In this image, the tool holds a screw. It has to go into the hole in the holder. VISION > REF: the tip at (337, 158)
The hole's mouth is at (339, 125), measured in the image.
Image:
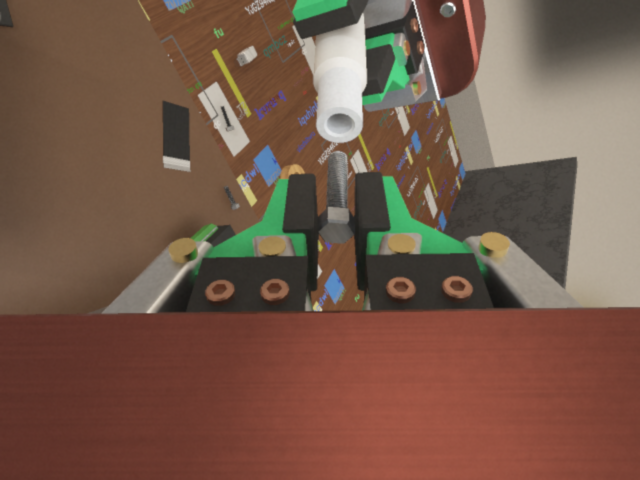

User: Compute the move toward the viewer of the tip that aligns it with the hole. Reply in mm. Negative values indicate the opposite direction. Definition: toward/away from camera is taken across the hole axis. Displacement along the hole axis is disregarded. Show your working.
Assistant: Tip at (337, 158), hole at (339, 125)
Gap along the axis ≈ 5.0 mm
Pushed straight in, it lands at (337, 144)
Its miss has a component of 18.8 px away from the viewer
Scale that way ≈ 2.96 px/mm
Offset = 18.8 / 2.96 = 6.4 mm
=> 6.4
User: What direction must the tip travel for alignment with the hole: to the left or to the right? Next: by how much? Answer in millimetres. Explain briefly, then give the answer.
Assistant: Tip at (337, 158), hole at (339, 125)
Gap along the axis ≈ 5.0 mm
Pushed straight in, it lands at (337, 144)
Its miss has a component of 1.3 px to the left
Scale that way ≈ 3.92 px/mm
Offset = 1.3 / 3.92 = 0.3 mm
=> 0.3 mm right
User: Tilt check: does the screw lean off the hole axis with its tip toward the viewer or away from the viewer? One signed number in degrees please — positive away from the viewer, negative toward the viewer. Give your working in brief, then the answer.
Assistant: Tip at (337, 158)
20 mm back along its center line: (336, 216)
If it were straight, that would be at (337, 221)
The difference has a component of 4.9 px toward the viewer
At about 2.61 px/mm, that's 4.9 / 2.61 = 1.9 mm
Its back end leans asin(1.9 / 20) = 5° that way, so its tip points away from the viewer
=> 5
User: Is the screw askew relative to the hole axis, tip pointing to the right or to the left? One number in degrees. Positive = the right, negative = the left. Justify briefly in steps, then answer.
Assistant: Tip at (337, 158)
20 mm back along its center line: (336, 216)
If it were straight, that would be at (337, 221)
The difference has a component of 0.4 px to the left
At about 4.4 px/mm, that's 0.4 / 4.4 = 0.1 mm
Its back end leans asin(0.1 / 20) = 0° that way
=> 0
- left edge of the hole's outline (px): (326, 125)
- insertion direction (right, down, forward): [0.03, -0.83, 0.55]
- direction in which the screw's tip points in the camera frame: [0.04, -0.78, 0.63]
